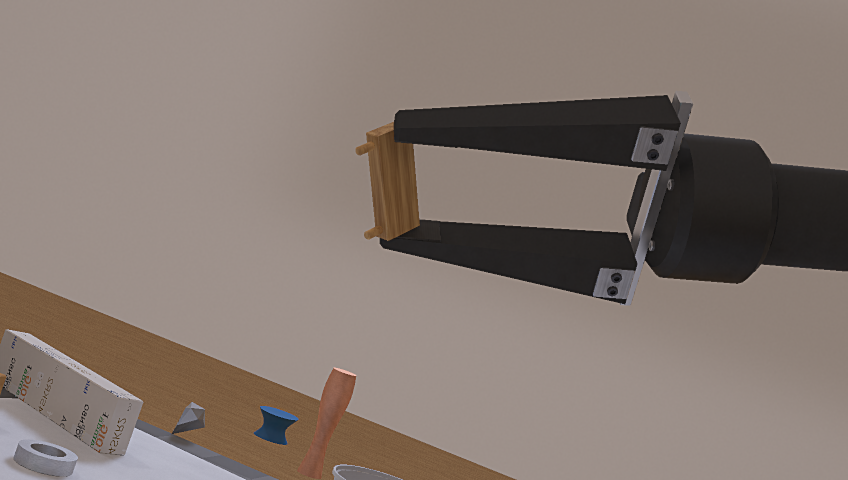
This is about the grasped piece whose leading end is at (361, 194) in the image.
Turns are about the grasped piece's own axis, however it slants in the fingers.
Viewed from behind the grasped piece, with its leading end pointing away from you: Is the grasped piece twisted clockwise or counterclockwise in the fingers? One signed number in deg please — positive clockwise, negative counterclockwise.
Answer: 16
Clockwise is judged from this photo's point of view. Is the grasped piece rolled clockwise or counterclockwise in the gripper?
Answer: Counterclockwise
